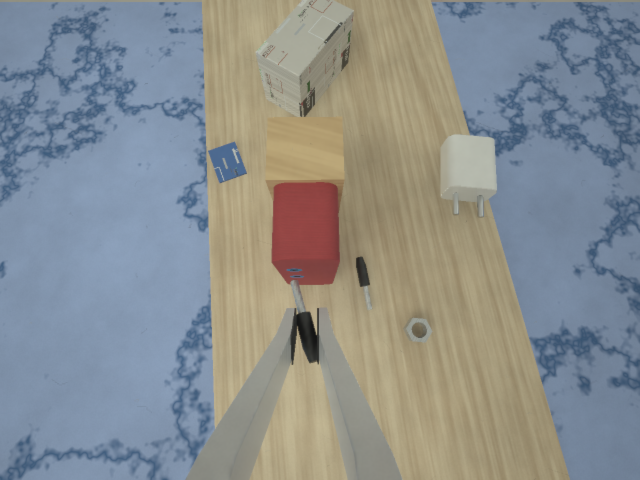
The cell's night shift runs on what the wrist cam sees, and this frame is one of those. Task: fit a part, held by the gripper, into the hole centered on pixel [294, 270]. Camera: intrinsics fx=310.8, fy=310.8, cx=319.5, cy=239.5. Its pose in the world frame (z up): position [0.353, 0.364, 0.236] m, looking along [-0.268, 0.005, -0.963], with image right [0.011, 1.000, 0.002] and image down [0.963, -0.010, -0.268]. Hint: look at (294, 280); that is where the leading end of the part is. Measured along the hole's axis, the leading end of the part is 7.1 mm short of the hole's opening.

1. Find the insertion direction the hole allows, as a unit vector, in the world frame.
[-1.00, 0.00, 0.00]
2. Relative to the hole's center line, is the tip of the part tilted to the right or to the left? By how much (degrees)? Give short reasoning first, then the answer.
Tip at (294, 280)
30 mm back along its center line: (309, 339)
If it were straight, that would be at (293, 343)
The difference has a component of 15.4 px to the right
At about 2.14 px/mm, that's 15.4 / 2.14 = 7.2 mm
Its rear end leans asin(7.2 / 30) = 14° that way, so its tip points to the left
Answer: left, 14°
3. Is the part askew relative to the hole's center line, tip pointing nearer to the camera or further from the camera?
further
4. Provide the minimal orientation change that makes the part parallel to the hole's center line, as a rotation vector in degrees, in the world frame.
[0, 13, -15]
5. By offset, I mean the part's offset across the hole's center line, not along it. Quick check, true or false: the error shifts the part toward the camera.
True
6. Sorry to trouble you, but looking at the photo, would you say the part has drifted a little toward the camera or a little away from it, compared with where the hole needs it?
toward
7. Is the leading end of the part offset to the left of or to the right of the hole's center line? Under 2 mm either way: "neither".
neither
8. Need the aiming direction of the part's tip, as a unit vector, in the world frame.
[-0.94, -0.26, -0.23]
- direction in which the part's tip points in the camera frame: [-0.27, -0.84, 0.47]
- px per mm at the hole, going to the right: 1.9
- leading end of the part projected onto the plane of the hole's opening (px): (294, 266)
